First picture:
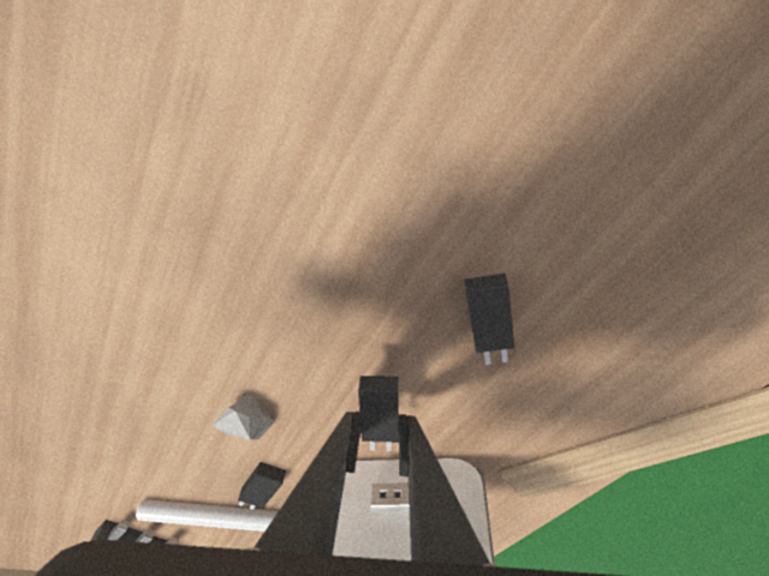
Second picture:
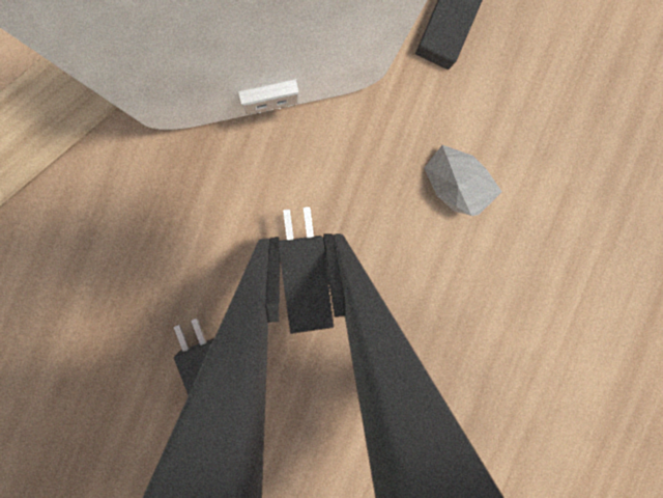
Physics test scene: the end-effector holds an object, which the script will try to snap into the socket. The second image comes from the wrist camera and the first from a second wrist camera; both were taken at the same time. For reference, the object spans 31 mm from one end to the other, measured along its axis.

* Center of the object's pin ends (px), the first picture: (380, 448)
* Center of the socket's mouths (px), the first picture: (390, 494)
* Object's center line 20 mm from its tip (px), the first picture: (379, 407)
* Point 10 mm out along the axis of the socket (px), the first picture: (386, 478)
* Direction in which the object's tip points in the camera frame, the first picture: [0.02, 0.80, 0.60]
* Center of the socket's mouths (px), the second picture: (271, 104)
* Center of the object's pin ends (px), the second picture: (296, 208)
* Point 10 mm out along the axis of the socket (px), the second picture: (281, 144)
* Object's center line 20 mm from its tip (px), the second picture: (306, 287)
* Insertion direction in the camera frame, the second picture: [-0.23, -0.97, -0.06]
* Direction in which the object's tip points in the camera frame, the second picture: [-0.12, -0.99, -0.07]
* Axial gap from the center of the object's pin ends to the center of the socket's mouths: 26.2 mm
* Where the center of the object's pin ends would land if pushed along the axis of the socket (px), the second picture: (272, 105)
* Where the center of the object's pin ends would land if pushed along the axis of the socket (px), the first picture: (390, 492)
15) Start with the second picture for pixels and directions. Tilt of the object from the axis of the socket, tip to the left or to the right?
Right
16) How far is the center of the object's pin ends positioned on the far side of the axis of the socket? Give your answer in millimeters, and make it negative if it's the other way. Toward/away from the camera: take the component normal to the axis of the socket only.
+0.7
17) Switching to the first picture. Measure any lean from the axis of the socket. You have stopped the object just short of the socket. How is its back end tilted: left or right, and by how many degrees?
Right, 6°
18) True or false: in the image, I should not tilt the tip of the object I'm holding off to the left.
True
